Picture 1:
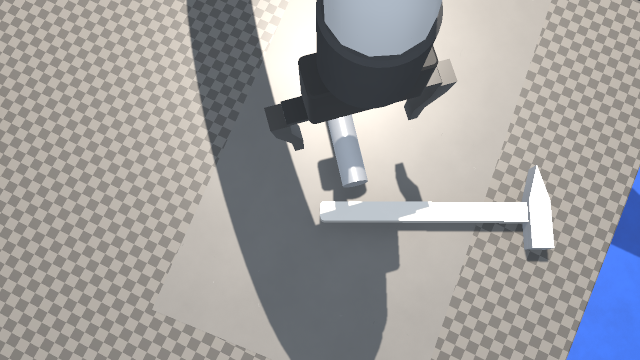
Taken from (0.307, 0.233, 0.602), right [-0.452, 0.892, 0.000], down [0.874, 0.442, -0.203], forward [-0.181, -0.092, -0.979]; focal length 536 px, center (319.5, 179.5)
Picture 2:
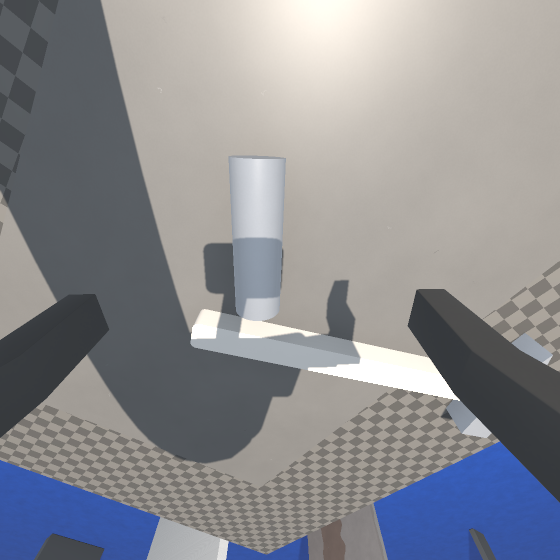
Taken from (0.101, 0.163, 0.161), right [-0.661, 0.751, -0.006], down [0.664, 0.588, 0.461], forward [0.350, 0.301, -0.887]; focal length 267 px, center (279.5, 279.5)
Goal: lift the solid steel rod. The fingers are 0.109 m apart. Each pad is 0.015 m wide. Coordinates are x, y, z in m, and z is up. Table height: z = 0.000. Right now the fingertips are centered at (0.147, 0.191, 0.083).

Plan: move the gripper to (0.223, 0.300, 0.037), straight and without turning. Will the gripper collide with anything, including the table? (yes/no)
no

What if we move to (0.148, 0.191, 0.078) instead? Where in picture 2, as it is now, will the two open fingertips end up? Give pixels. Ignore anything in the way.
(108, 308) and (402, 304)

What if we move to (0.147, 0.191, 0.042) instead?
(152, 265) and (375, 261)

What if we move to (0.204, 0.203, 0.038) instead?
(125, 341) and (309, 338)

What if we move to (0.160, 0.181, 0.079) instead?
(67, 313) and (360, 309)

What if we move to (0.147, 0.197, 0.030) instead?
(172, 262) and (375, 259)

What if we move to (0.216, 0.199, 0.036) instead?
(111, 347) and (290, 344)
